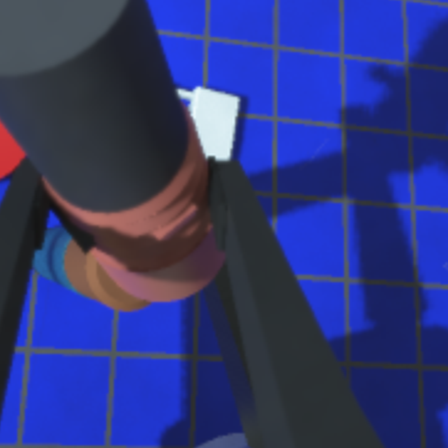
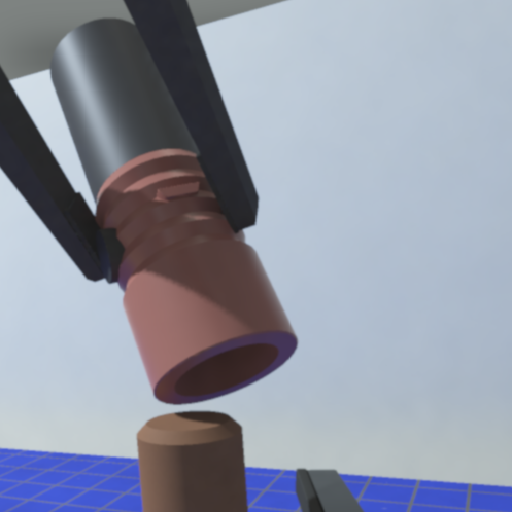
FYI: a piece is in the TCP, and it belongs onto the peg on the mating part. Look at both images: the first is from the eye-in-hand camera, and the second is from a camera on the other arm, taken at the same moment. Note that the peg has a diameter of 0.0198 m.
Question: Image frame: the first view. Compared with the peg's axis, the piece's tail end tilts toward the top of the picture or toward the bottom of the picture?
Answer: up
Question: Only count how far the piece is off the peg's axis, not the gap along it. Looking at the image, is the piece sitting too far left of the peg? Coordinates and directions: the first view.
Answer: No
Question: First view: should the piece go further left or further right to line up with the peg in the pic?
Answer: further left
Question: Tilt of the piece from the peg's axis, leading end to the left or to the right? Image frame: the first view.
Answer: right
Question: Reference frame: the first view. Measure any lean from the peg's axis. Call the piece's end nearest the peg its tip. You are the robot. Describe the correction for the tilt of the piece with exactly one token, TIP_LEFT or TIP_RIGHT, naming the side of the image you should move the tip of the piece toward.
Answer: TIP_LEFT
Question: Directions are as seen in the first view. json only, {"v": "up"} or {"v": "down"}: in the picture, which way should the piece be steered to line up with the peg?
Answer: {"v": "down"}
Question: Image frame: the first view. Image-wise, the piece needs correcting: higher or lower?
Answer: Lower
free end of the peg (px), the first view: [130, 266]
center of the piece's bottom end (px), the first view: [163, 234]
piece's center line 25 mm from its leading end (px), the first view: [139, 188]
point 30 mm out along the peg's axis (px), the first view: [165, 272]
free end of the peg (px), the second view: [188, 420]
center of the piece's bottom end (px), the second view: [226, 371]
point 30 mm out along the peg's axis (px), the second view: [175, 259]
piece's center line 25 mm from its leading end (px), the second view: [183, 266]
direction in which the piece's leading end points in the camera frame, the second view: [0.31, 0.85, -0.42]
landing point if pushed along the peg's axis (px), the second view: [229, 412]
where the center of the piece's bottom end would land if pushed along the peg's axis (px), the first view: [154, 234]
